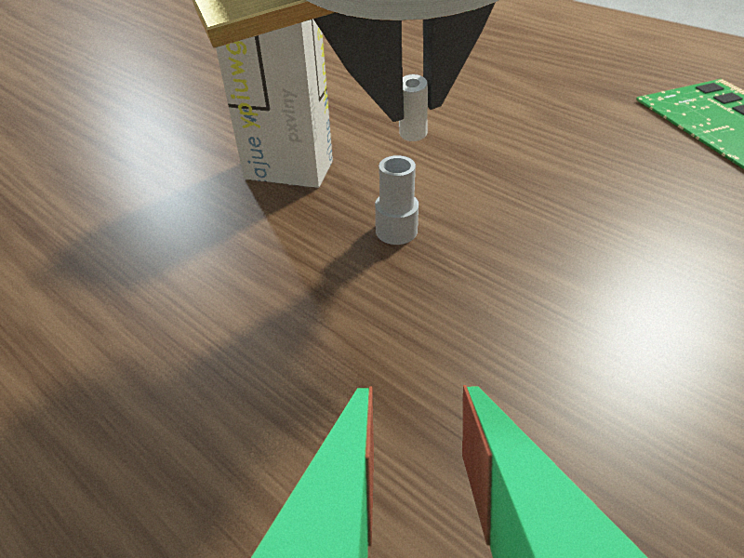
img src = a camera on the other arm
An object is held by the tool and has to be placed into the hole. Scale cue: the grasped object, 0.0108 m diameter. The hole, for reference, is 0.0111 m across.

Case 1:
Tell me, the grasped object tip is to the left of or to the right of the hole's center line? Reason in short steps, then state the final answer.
Leading end at (413, 132), hole at (397, 165)
Gap along the axis ≈ 13.6 mm
Pushed straight in, it lands at (412, 162)
Its miss has a component of 15.1 px to the right
Scale that way ≈ 2.48 px/mm
Offset = 15.1 / 2.48 = 6.1 mm
Final answer: Right

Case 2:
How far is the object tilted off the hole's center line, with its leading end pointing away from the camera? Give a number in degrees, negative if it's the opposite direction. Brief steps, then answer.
Leading end at (413, 132)
20 mm back along its center line: (412, 87)
If it were straight, that would be at (414, 82)
The difference has a component of 4.4 px nearer to the camera
At about 1.24 px/mm, that's 4.4 / 1.24 = 3.5 mm
Its upper end leans asin(3.5 / 20) = 10° that way, so its leading end points further from the camera
Final answer: 10

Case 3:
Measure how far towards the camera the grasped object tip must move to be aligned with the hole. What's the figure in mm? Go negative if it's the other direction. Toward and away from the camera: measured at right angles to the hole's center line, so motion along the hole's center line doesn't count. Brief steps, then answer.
Leading end at (413, 132), hole at (397, 165)
Gap along the axis ≈ 13.6 mm
Pushed straight in, it lands at (412, 162)
Its miss has a component of 3.3 px further from the camera
Scale that way ≈ 1.36 px/mm
Offset = 3.3 / 1.36 = 2.4 mm
Final answer: 2.4

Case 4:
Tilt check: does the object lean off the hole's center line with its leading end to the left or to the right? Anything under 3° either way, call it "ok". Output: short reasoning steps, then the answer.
Leading end at (413, 132)
20 mm back along its center line: (412, 87)
If it were straight, that would be at (414, 82)
The difference has a component of 2.3 px to the left
At about 2.77 px/mm, that's 2.3 / 2.77 = 0.8 mm
Its upper end leans asin(0.8 / 20) = 2° that way, so its leading end points to the right
Final answer: ok
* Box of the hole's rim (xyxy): [383, 158, 411, 173]
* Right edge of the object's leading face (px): (427, 131)
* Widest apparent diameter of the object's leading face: 28 px
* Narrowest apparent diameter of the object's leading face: 18 px
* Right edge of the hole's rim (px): (411, 165)
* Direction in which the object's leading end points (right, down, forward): [0.07, 0.58, 0.81]
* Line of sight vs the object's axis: 50°
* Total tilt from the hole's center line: 10°
